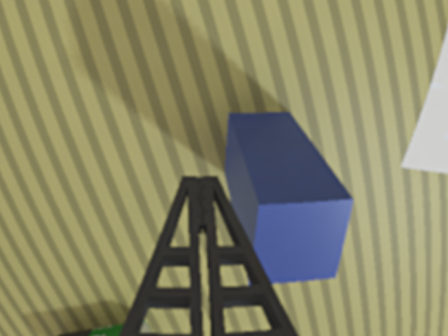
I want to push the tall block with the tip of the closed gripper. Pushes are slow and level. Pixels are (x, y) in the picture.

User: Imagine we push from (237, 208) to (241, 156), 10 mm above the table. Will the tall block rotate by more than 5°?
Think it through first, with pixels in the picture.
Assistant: In the picture, it goes mostly up.
The center of mass is at (274, 184). Projected to the push's height, it's at (260, 151).
The push's line passes left of the center of mass.
Pushing up, left of the center of mass, turns it clockwise.
Answer: Yes
